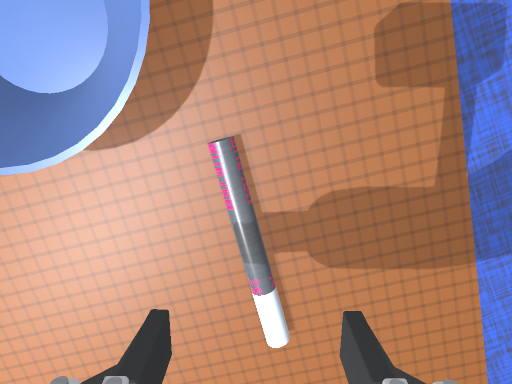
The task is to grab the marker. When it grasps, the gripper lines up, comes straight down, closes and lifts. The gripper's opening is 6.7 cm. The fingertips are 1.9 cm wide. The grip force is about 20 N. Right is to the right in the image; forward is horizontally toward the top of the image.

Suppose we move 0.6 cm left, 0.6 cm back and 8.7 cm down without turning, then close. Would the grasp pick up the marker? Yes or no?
Yes

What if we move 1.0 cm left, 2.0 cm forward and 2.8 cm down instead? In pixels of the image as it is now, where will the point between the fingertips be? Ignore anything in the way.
(233, 255)

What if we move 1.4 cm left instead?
(220, 333)
